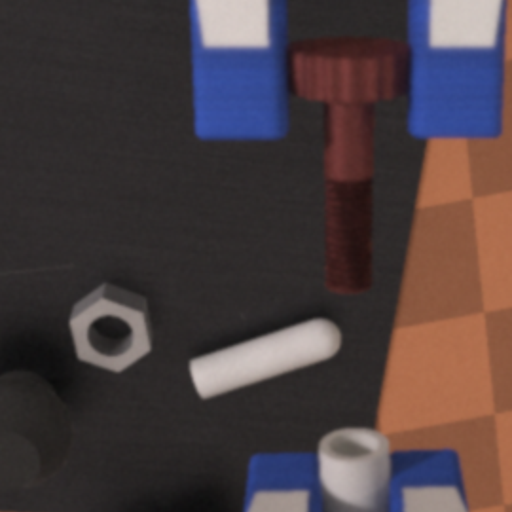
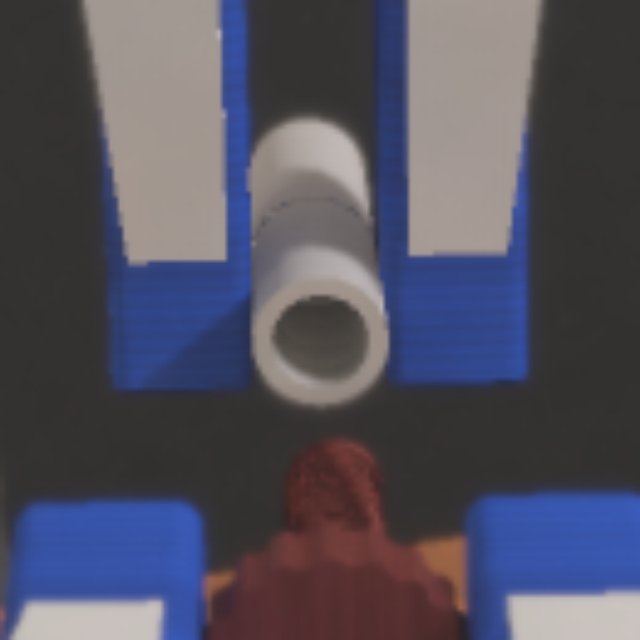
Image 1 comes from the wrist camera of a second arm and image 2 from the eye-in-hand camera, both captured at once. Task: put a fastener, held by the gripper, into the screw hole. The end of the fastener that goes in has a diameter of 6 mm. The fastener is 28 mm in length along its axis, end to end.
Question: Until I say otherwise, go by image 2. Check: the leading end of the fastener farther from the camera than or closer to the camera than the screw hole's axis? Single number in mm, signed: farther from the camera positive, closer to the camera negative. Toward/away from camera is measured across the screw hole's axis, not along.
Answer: 1
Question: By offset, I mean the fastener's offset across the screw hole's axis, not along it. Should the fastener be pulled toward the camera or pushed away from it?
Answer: pulled
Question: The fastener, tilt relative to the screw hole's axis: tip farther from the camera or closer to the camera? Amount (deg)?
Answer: Farther, 1 degree
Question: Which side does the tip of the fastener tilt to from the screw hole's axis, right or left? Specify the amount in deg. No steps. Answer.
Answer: Right, 1 degree
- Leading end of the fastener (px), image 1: [348, 285]
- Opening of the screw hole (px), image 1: [354, 444]
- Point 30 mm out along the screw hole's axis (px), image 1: [347, 224]
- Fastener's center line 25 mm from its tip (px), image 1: [348, 78]
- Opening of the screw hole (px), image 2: [320, 341]
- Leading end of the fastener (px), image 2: [332, 483]
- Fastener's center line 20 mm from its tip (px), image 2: [335, 619]
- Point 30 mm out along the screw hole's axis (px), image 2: [335, 518]
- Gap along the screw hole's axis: 22 mm
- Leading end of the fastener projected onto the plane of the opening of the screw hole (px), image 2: [322, 358]
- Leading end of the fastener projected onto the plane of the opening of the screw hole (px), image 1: [353, 440]
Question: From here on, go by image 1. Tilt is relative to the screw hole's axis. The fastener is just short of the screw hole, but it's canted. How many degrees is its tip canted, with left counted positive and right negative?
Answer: +2°
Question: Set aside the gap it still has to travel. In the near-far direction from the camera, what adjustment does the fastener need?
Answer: Move it nearer the camera.
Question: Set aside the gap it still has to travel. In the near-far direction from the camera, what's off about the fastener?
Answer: It's too far from the camera.
